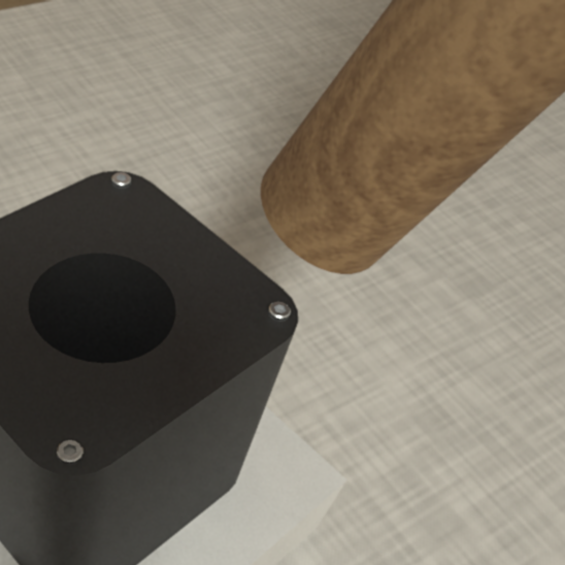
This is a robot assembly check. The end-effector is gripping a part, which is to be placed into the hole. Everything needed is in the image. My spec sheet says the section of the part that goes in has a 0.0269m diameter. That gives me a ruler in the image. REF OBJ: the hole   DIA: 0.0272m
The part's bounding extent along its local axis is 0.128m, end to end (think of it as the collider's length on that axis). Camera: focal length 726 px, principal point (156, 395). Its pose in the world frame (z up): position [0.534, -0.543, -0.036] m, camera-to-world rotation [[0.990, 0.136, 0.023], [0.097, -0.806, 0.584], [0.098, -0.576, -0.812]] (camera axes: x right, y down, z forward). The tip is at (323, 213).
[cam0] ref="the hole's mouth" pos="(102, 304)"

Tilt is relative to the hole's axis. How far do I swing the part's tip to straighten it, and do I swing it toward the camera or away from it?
6°, toward the camera
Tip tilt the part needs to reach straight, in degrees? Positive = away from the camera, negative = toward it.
-6°
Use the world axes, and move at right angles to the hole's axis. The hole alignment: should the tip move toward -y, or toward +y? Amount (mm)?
20 mm -y
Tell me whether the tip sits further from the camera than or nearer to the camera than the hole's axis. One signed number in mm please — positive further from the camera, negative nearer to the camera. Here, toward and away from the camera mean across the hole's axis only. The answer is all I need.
24
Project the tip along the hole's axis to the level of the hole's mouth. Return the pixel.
(306, 259)
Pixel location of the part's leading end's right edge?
(383, 241)
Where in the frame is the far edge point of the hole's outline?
(119, 255)
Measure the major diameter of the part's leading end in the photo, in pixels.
142
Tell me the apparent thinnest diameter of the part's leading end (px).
93
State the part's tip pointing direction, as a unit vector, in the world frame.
[-0.29, 0.13, -0.95]
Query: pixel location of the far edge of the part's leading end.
(331, 165)
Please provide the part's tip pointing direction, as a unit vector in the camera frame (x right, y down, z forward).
[-0.37, 0.40, 0.84]
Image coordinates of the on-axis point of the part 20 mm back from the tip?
(391, 138)
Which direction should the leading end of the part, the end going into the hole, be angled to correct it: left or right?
right
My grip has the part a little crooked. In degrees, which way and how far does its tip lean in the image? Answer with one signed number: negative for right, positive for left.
17°
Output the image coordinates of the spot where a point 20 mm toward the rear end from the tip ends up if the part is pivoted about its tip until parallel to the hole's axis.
(357, 119)
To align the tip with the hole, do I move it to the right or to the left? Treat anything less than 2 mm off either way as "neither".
left
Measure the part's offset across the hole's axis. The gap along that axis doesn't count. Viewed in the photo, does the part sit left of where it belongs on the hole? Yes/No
No
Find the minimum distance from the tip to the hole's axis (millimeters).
43
